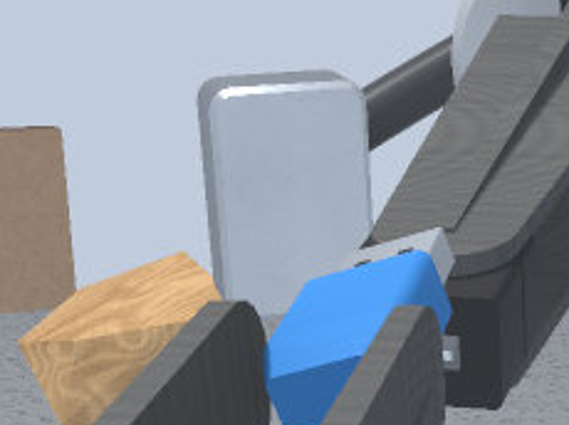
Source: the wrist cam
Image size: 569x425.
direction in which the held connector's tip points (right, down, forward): [0.14, -0.50, 0.86]
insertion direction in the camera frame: [0.21, -0.49, 0.84]
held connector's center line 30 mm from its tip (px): (340, 370)
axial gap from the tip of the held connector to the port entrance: 15.0 mm
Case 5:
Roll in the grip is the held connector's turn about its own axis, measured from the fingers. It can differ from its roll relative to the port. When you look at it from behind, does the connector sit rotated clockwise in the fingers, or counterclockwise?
counterclockwise
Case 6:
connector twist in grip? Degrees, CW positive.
-17.4°
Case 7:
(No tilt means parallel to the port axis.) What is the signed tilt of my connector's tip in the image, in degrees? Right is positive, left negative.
-4.0°
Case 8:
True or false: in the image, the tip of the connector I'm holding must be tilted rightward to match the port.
True
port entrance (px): (413, 350)
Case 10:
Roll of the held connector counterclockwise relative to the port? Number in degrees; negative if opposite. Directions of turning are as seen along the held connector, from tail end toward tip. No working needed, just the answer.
17.4
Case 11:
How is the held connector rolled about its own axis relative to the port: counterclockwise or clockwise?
counterclockwise
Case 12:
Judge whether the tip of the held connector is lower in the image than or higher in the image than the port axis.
higher
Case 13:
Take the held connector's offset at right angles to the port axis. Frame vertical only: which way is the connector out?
Toward the top
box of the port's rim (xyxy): [365, 330, 460, 370]
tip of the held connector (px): (401, 257)
